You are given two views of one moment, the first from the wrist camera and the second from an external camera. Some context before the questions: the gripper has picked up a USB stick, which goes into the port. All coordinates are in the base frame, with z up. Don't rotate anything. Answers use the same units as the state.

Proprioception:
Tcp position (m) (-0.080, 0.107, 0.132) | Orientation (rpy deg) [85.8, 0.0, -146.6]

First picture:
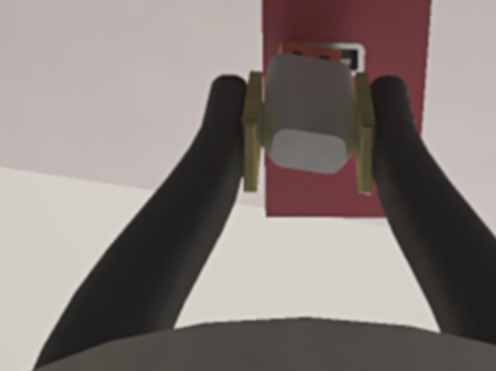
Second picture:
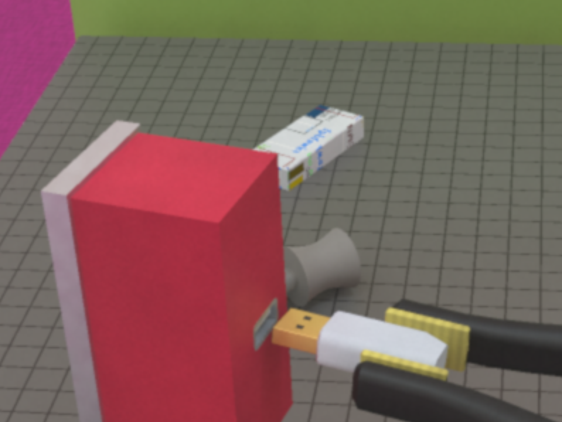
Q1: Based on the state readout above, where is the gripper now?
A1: (-0.080, 0.107, 0.132)
